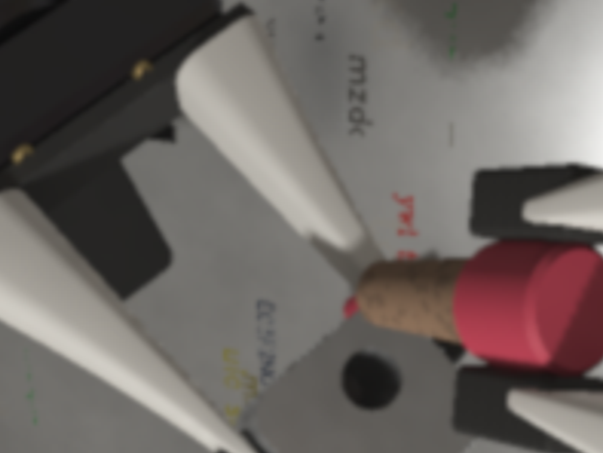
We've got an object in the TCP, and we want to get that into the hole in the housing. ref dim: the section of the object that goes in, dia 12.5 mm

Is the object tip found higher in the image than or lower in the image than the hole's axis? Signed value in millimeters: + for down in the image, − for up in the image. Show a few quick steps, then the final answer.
Tip at x=384, y=292, hole at x=371, y=379
Gap along the axis ≈ 60.3 mm
Pushed straight in, it lands at x=321, y=340
Its miss has a component of 37.3 px up in the image
Scale that way ≈ 4.67 px/mm
Offset = 37.3 / 4.67 = 8.0 mm
Answer: -8.0
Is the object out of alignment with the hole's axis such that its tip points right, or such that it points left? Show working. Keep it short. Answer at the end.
Tip at x=384, y=292
30 mm back along its center line: x=503, y=303
If it were straight, that would be at x=432, y=255
The difference has a component of 76.2 px right
At about 6.95 px/mm, that's 76.2 / 6.95 = 11.0 mm
Its back end leans asin(11.0 / 30) = 22° that way, so its tip points left
Answer: left
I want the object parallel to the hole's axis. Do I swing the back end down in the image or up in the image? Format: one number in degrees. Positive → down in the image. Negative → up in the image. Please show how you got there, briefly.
Tip at x=384, y=292
30 mm back along its center line: x=503, y=303
If it were straight, that would be at x=432, y=255
The difference has a component of 40.1 px down in the image
At about 7.13 px/mm, that's 40.1 / 7.13 = 5.6 mm
Its back end leans asin(5.6 / 30) = 11° that way, so its tip points up in the image
Answer: -11
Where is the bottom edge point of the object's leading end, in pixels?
x=380, y=325
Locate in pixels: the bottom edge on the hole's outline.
x=371, y=410
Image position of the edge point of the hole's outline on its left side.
x=340, y=378
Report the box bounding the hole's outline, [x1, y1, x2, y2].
[340, 347, 402, 410]
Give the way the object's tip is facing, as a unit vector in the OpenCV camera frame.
[-0.59, -0.01, 0.81]
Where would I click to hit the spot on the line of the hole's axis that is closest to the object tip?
x=449, y=344
